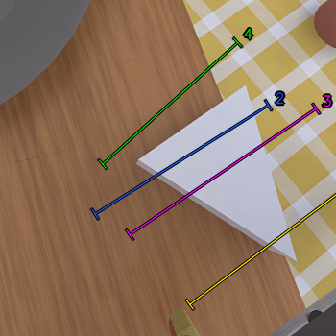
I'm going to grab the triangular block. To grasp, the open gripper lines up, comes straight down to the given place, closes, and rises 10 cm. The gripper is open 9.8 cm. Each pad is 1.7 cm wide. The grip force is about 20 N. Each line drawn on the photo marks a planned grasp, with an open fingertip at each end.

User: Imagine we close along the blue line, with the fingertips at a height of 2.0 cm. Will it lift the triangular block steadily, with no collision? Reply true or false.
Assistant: true
